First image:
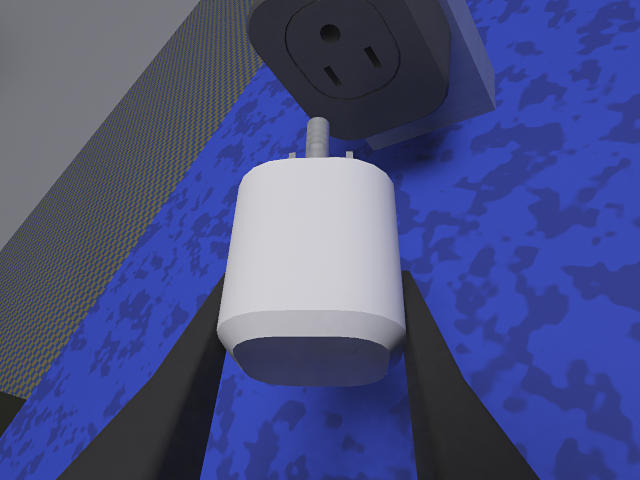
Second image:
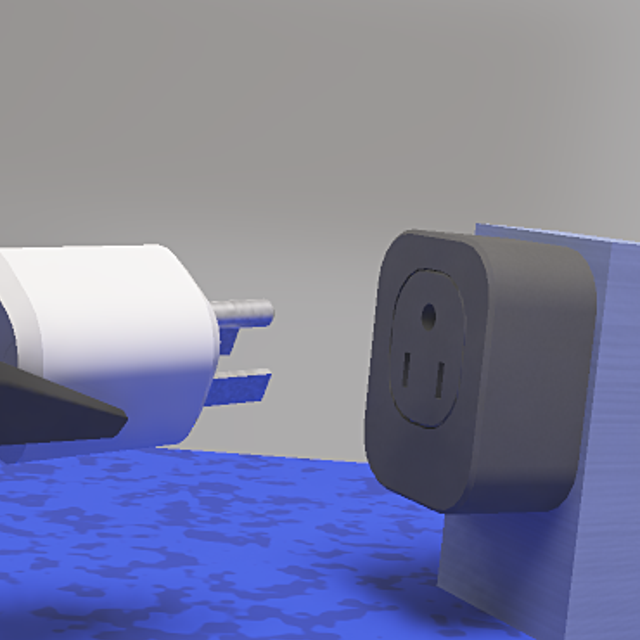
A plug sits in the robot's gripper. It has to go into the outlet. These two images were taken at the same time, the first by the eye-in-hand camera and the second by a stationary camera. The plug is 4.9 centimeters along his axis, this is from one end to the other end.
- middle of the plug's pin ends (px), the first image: (320, 144)
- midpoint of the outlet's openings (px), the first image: (342, 52)
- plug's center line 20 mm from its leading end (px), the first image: (317, 218)
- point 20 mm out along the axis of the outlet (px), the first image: (329, 103)
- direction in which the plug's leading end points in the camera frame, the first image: [0.02, -0.84, 0.55]
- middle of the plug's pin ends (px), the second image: (258, 338)
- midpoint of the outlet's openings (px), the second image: (425, 348)
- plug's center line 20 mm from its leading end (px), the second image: (154, 346)
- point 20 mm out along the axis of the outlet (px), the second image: (330, 344)
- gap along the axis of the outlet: 34.5 mm
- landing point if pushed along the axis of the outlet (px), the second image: (427, 346)
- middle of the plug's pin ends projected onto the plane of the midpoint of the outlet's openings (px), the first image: (343, 49)
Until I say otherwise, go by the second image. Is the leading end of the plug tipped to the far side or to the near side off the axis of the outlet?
far side
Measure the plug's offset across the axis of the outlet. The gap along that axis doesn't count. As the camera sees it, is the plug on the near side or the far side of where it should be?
the near side
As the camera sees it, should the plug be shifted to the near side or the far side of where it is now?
the far side
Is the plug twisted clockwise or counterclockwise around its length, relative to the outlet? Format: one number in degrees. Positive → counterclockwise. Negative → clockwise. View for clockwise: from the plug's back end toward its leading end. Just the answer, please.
-31
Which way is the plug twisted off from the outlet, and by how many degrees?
Clockwise, 31°
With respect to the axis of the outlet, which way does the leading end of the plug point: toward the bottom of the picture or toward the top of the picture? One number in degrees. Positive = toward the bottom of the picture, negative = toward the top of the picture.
-6
